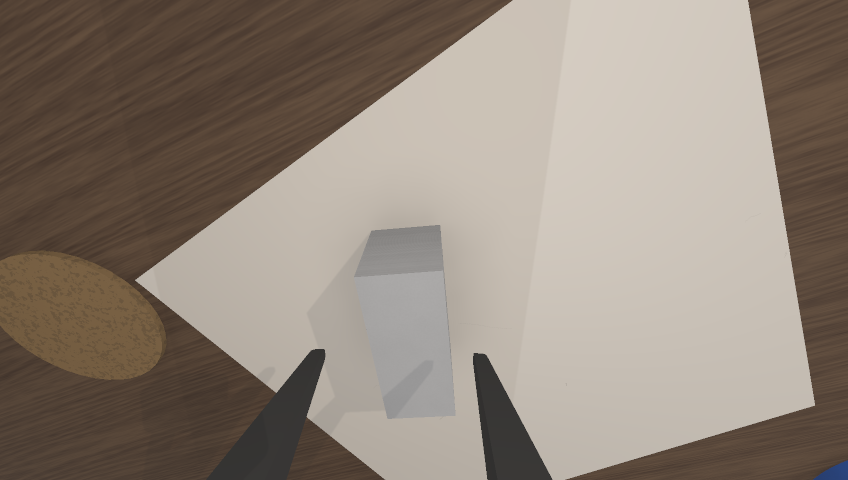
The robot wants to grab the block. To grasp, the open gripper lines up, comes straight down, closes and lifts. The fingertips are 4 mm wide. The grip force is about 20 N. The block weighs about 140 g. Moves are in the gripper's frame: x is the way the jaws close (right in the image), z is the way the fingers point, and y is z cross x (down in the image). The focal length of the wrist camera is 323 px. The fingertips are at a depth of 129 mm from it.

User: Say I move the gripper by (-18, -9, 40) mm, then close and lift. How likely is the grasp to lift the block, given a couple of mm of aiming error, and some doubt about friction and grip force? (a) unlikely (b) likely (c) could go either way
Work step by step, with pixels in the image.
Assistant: Open fingertips: (310, 277) and (429, 280)
Their height above the table: 26 mm
Way in: a finger hits the block at (429, 302).
Answer: a
